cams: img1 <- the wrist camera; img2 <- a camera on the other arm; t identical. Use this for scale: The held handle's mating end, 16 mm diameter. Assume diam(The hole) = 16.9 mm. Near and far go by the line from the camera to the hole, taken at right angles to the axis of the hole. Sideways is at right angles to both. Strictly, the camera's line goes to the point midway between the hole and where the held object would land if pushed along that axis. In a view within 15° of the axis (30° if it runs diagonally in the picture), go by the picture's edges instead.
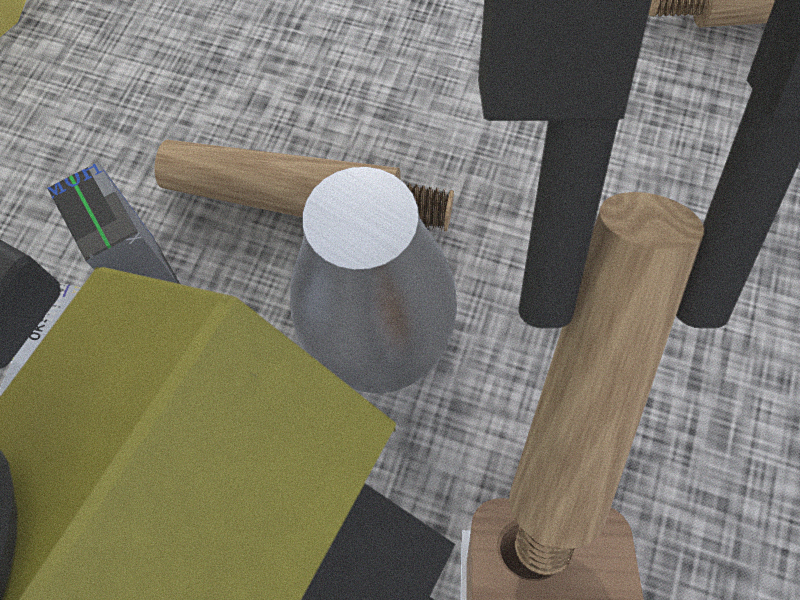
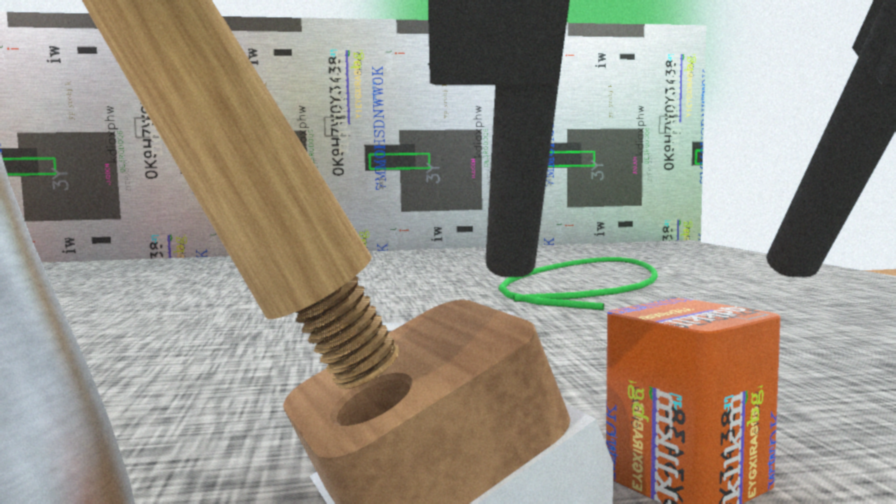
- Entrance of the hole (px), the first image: (530, 548)
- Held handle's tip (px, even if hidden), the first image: (542, 549)
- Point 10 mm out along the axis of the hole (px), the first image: (534, 531)
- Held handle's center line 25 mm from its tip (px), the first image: (560, 496)
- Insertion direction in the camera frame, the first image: [0.00, 0.71, 0.70]
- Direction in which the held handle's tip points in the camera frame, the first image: [-0.06, 0.76, 0.64]
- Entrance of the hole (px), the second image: (371, 398)
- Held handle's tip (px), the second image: (368, 368)
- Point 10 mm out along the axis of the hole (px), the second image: (352, 358)
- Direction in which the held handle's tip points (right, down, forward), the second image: [0.46, 0.85, 0.25]
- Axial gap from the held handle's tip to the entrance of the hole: 5 mm
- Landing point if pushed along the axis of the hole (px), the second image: (378, 387)
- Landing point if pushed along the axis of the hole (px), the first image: (540, 558)

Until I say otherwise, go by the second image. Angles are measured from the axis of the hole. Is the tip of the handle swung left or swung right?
It's swung right.

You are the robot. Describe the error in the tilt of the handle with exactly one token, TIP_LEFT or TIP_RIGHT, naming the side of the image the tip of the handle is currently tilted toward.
TIP_RIGHT

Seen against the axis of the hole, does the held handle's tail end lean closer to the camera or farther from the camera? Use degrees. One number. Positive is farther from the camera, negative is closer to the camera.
2

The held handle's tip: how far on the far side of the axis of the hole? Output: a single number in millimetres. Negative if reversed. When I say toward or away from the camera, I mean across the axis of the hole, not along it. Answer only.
3

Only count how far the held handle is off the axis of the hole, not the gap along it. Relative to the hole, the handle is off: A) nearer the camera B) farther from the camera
B

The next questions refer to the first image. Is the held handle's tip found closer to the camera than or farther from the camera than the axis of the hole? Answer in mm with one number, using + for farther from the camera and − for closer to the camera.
-2

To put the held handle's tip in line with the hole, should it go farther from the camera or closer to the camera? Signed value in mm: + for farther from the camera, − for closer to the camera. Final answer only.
2

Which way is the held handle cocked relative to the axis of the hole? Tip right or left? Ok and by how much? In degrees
1° left
